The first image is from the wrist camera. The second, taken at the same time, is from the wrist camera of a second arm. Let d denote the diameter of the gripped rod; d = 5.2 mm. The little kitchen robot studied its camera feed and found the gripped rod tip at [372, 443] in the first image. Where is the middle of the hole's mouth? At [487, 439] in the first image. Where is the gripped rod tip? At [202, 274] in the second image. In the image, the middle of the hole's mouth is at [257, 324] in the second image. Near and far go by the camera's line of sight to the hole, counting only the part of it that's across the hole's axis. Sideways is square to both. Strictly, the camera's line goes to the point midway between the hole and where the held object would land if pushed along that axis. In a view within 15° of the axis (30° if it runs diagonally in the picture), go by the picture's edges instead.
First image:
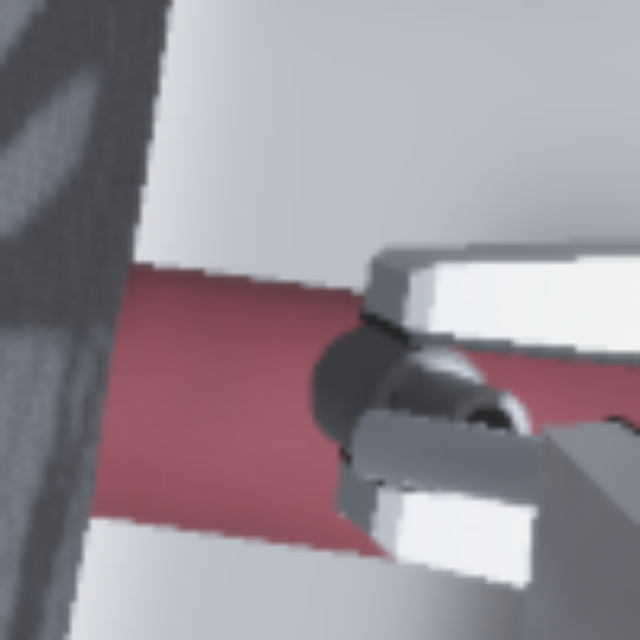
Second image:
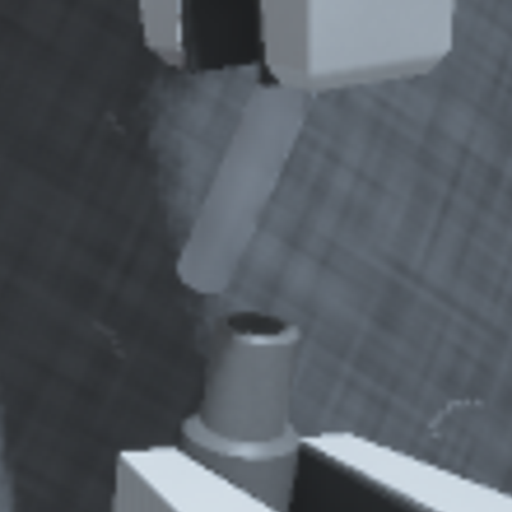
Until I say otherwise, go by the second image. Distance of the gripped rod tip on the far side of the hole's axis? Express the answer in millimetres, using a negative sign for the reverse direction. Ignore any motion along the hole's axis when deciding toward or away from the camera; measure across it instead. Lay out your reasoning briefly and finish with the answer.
The second image: tip at [202, 274], hole at [257, 324]
The first image: tip at [372, 443], hole at [487, 439]
Let g be the gap along the axis, d the offset away from the second image's camera, and s the offset to the right in the second image
s ≈ -5.6 mm
In the second image it looks 4.0 mm out along the axis: 0.95 g + 0.31 d + 0.01 s = 4.0
In the first image it looks -7.9 mm out along the axis: 0.5 g - 0.85 d + 0.19 s = -7.9
Solving: g = 1.4 mm, d = 8.9 mm
So: 8.9

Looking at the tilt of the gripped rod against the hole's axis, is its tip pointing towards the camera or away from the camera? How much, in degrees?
away, 22 degrees

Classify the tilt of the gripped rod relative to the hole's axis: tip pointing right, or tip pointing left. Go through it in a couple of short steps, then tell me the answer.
Tip at [202, 274]
20 mm back along its center line: [278, 105]
If it were straight, that would be at [221, 60]
The difference has a component of 60.4 px right
At about 11.09 px/mm, that's 60.4 / 11.09 = 5.4 mm
Its back end leans asin(5.4 / 20) = 16° that way, so its tip points left
So: left
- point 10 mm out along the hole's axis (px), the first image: [549, 465]
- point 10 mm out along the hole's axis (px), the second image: [270, 213]
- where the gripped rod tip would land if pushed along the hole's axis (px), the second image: [200, 288]
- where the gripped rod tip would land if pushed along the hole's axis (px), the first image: [364, 439]

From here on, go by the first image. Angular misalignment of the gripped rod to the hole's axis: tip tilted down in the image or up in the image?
down
